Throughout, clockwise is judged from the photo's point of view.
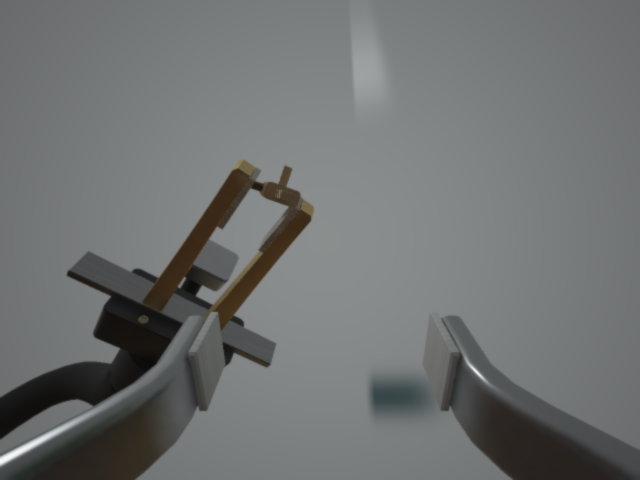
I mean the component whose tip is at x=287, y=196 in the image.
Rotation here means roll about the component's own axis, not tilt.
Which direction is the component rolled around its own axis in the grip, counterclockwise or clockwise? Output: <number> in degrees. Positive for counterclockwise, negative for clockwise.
+14
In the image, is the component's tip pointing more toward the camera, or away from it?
Toward
